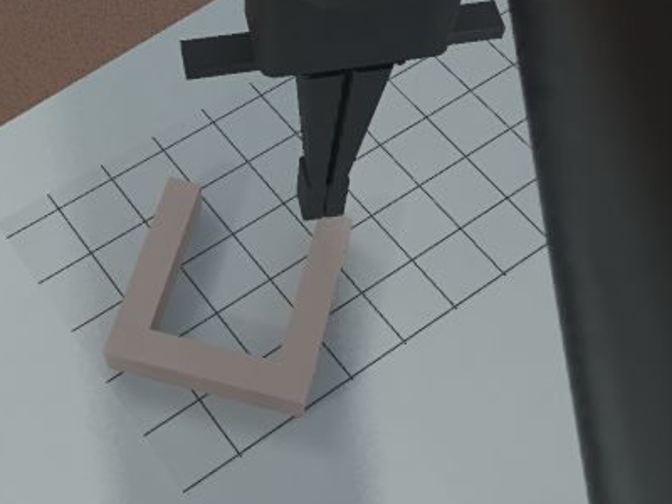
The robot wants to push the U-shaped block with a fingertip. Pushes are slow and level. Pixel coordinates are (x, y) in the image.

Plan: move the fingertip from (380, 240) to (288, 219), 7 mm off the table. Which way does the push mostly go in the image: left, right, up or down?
left

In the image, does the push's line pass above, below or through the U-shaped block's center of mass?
Above it

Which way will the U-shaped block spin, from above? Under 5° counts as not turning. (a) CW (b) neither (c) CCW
c
